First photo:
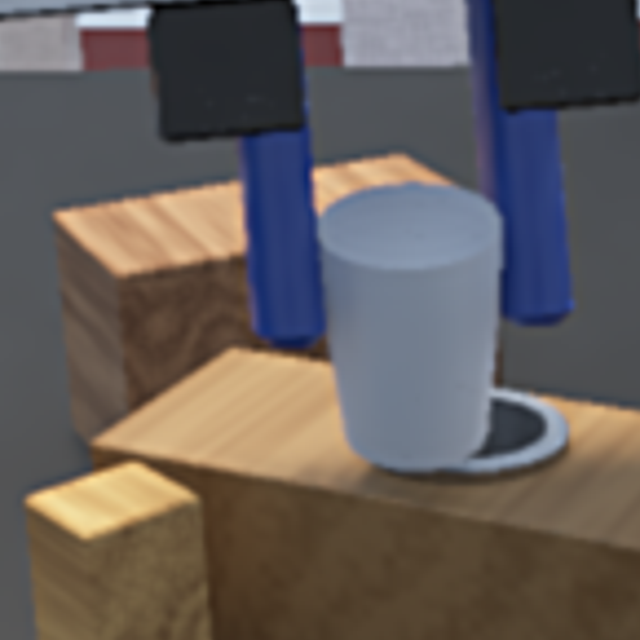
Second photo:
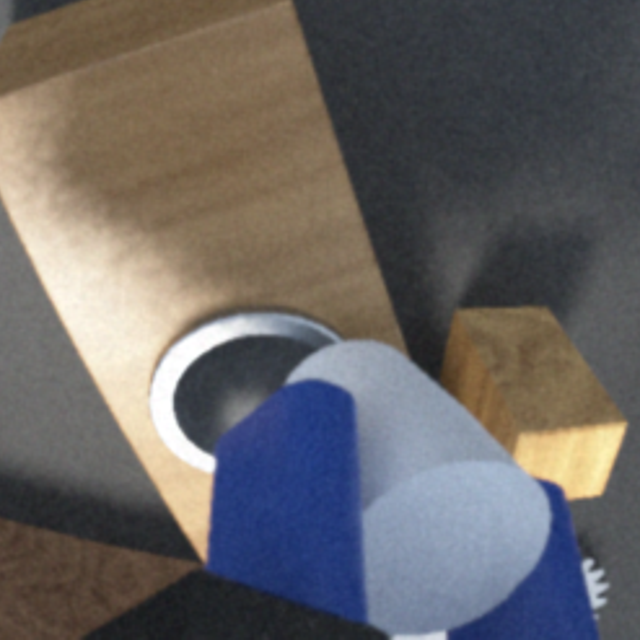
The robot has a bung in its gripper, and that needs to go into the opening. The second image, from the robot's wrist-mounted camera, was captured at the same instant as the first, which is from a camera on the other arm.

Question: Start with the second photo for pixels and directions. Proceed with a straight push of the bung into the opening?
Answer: No. Tilt the bung's back end 8° left and 6° away from the camera, pivoting on its leading end. Move the bung 11.9 mm left. Then slide it straight in.
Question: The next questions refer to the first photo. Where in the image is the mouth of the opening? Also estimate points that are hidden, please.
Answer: [464, 426]
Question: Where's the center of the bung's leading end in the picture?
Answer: [414, 429]
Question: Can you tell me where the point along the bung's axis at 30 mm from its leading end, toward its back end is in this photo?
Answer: [408, 243]
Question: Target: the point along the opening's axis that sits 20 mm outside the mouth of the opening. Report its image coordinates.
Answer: [459, 296]
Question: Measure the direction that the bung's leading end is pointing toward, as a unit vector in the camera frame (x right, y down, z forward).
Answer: [0.08, 0.89, 0.44]
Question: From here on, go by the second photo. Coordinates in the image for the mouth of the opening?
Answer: [258, 403]
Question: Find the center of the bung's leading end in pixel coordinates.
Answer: [349, 405]
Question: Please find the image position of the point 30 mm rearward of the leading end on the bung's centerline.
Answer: [434, 538]
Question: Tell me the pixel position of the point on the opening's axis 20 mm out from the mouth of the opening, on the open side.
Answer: [276, 505]
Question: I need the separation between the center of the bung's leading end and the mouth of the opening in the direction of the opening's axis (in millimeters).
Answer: 3.8 mm
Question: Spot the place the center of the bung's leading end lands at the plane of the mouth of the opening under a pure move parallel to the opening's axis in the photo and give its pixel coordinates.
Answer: [344, 388]
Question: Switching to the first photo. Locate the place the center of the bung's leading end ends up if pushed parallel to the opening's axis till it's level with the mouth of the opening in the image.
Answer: [415, 454]
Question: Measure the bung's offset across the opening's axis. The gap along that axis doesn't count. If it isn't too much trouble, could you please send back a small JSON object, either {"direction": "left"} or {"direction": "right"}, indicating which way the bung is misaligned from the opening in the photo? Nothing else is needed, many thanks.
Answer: {"direction": "left"}
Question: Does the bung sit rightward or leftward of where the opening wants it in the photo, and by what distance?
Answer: Leftward, 7.1 mm
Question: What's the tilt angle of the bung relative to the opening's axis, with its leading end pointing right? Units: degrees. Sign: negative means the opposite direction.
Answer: -1
